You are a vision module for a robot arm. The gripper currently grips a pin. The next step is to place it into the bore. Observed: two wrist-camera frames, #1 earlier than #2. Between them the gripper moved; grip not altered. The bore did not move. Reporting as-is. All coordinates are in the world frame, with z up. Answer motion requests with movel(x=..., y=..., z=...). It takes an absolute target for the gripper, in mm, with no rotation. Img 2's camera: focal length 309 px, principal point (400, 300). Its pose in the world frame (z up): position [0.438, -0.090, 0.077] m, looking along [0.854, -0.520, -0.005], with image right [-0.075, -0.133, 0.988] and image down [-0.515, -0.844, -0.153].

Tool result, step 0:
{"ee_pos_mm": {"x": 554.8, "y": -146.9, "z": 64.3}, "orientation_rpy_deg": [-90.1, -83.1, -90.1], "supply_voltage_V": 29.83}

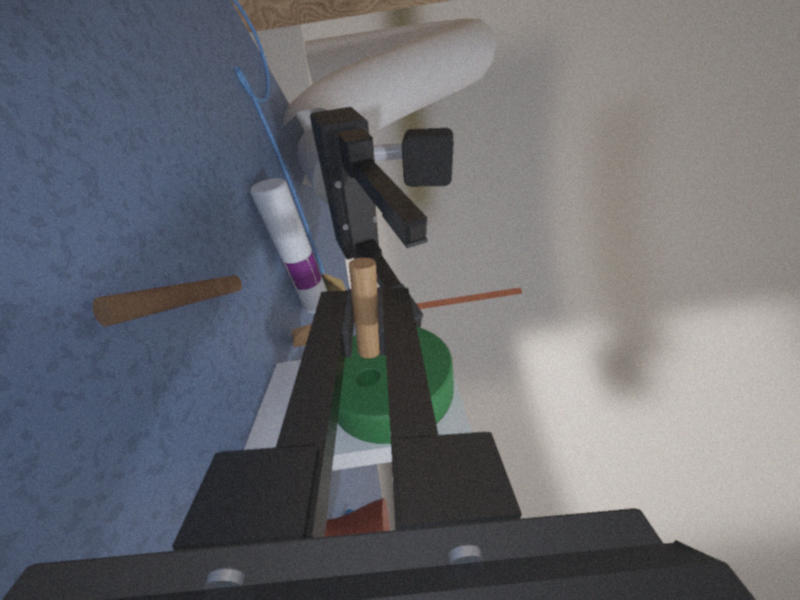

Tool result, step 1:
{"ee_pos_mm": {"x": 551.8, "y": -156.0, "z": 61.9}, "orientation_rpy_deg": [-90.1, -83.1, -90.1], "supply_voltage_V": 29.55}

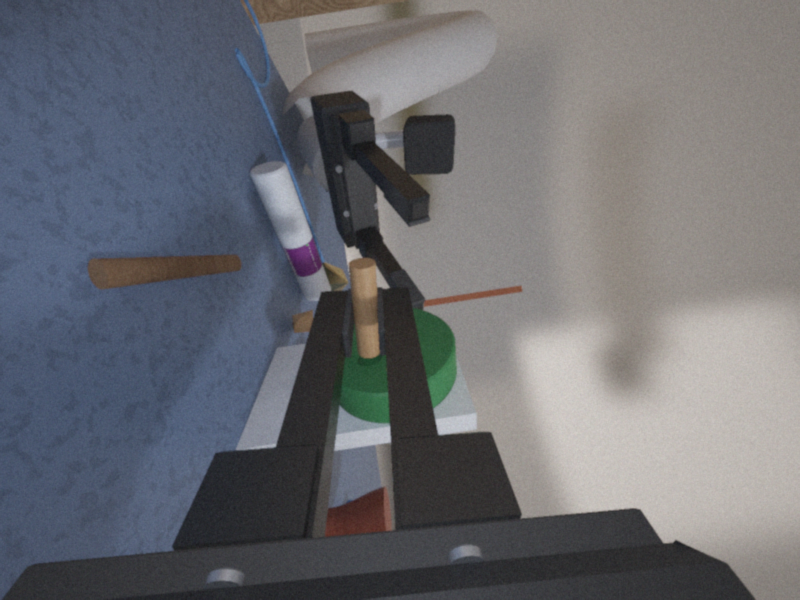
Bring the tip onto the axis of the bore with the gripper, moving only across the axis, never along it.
movel(x=552.4, y=-156.0, z=61.3)
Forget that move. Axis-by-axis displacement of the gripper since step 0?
{"x": -3.0, "y": -9.1, "z": -2.4}
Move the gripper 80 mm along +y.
movel(x=551.8, y=-76.0, z=61.9)
